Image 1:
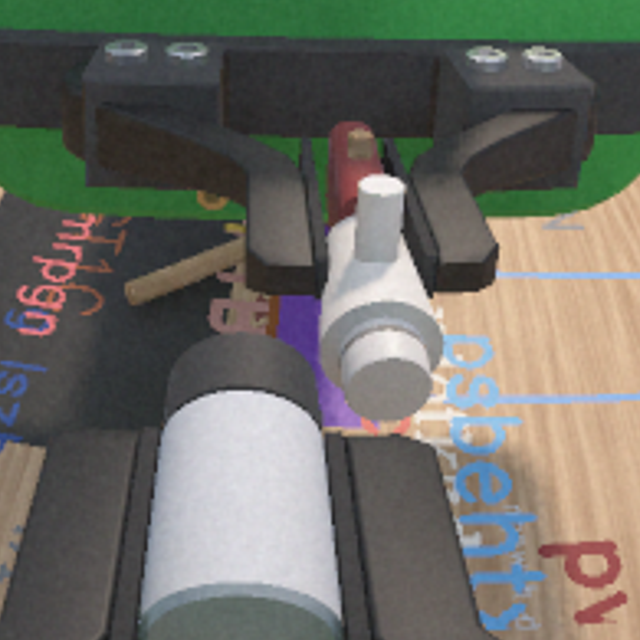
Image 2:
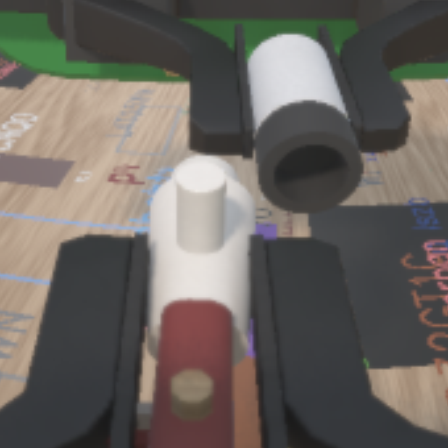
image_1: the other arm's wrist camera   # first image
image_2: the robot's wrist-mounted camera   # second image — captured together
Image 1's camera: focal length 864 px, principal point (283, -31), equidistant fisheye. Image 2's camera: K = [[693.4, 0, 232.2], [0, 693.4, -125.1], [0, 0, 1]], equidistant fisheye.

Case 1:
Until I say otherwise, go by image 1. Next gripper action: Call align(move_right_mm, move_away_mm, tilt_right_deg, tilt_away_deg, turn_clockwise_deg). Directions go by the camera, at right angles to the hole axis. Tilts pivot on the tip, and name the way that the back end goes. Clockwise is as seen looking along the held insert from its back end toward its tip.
align(-11.2, -1.9, -2, 0, 0)
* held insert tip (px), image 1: (388, 391)
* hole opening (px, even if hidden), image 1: (242, 390)
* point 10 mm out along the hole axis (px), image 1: (243, 318)
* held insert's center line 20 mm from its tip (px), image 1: (366, 263)
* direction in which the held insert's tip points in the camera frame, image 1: [0.00, 0.20, -0.98]
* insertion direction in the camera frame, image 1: [0.03, 0.20, -0.98]
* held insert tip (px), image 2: (204, 180)
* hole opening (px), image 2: (311, 174)
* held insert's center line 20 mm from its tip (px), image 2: (198, 321)
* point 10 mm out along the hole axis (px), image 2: (325, 236)
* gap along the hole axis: 0.2 mm
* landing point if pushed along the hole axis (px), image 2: (204, 178)
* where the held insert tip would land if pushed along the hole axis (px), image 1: (389, 393)
